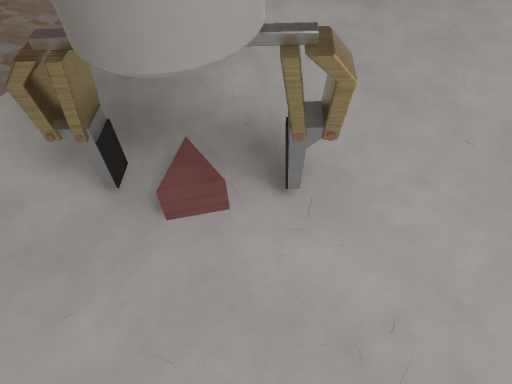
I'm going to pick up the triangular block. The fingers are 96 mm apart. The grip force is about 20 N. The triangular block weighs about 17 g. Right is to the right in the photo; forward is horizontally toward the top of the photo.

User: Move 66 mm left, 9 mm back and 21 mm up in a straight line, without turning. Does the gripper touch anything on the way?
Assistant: Yes
